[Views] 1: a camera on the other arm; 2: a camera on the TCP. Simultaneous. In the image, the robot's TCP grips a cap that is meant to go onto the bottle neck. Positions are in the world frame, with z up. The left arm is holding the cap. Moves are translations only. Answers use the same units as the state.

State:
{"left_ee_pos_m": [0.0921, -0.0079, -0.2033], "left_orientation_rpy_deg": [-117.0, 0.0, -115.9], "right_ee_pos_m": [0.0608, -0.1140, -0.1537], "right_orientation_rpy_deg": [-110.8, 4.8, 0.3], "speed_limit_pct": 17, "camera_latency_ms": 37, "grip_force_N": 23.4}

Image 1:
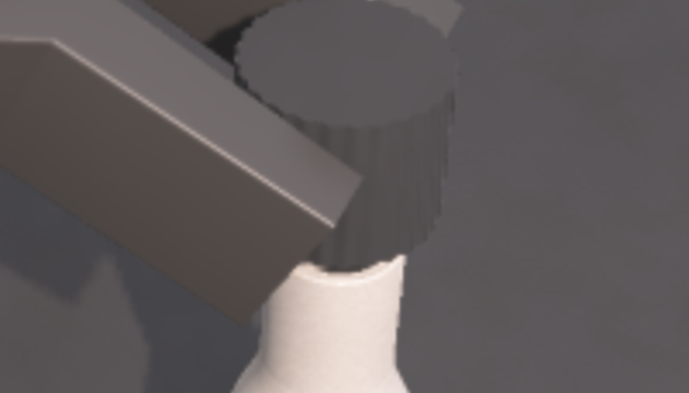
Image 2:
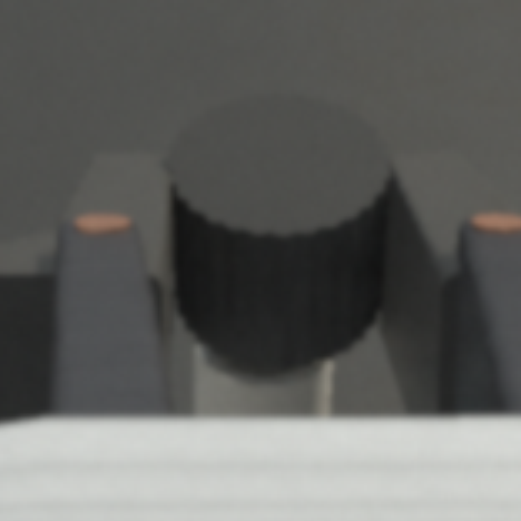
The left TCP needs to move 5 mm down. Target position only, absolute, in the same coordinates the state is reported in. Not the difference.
[0.0921, -0.0079, -0.2083]
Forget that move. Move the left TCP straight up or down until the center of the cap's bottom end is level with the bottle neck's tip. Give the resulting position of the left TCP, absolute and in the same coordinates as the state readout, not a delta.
[0.0921, -0.0079, -0.2098]
